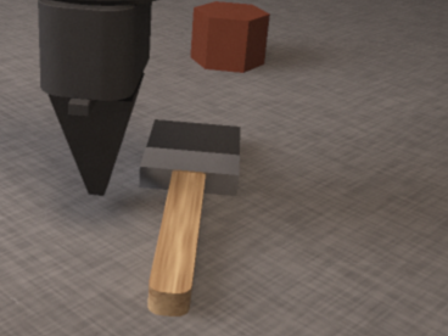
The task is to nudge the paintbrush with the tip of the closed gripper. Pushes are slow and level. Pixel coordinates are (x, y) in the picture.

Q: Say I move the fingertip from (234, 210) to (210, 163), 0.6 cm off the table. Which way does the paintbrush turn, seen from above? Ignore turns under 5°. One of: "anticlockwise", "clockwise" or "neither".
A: anticlockwise

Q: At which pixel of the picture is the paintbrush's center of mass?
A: (188, 181)

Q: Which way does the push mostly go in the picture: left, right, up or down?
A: up
